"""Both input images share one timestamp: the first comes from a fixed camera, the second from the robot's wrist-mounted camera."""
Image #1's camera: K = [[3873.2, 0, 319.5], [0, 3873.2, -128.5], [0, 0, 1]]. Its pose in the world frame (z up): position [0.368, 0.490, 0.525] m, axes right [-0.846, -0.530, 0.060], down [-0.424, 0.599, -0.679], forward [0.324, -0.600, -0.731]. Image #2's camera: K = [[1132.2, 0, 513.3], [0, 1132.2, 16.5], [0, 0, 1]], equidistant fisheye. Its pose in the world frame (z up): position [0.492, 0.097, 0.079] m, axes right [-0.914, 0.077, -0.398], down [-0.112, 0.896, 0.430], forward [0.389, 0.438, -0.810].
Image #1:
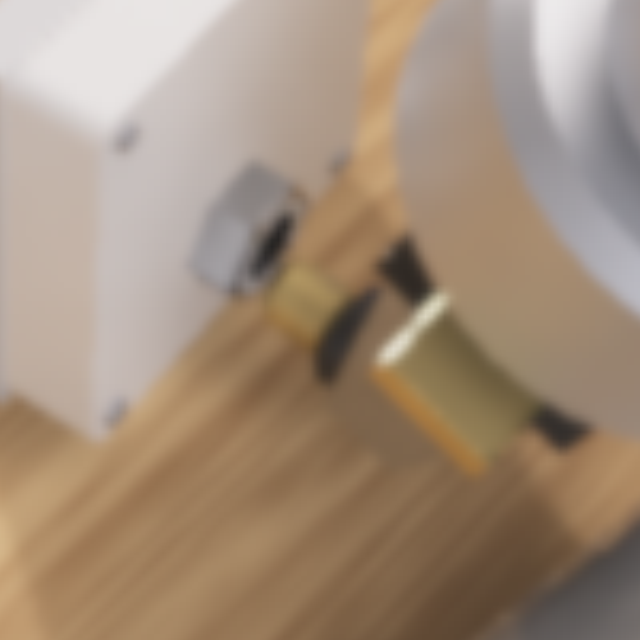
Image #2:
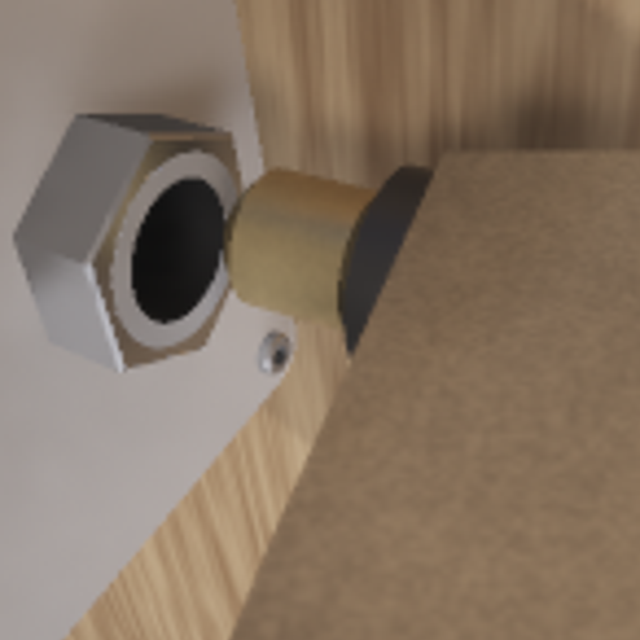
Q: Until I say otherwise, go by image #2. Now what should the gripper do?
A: Swing the held round plug's back end 4.6° toward the viewer, pivoting on its tip. Shift the held round plug 3 mm toward the bottom of the picture and 6 mm toward the viewer. Then guide it straight in.
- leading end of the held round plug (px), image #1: [278, 283]
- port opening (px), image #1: [272, 245]
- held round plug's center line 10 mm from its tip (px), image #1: [326, 317]
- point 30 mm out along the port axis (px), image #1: [426, 336]
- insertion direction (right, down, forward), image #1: [-0.82, -0.45, 0.35]
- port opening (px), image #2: [179, 250]
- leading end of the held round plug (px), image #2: [248, 231]
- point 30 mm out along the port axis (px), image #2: [499, 347]
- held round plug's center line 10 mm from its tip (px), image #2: [348, 258]
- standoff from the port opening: 3 mm
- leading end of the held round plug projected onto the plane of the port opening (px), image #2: [224, 224]
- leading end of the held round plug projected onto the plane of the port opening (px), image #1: [264, 275]
